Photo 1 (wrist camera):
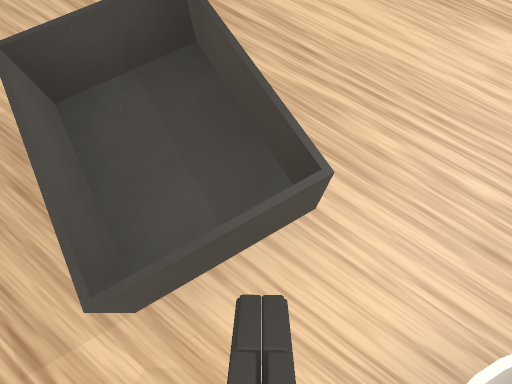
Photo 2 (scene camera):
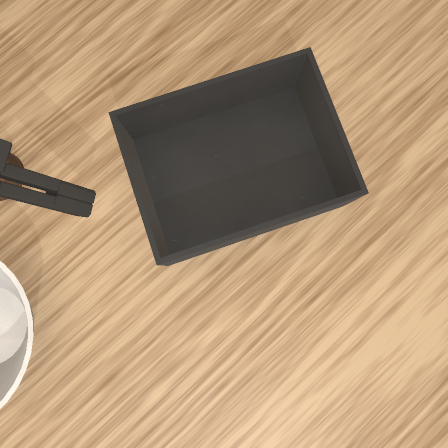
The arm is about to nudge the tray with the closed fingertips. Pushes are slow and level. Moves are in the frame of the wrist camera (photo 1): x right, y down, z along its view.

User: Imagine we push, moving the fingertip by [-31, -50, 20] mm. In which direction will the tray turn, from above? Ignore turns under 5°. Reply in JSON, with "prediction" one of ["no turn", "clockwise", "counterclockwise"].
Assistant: {"prediction": "no turn"}

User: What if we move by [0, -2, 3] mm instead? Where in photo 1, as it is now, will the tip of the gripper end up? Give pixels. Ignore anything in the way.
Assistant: [261, 309]

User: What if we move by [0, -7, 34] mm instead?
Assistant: [260, 277]

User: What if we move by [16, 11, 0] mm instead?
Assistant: [302, 346]
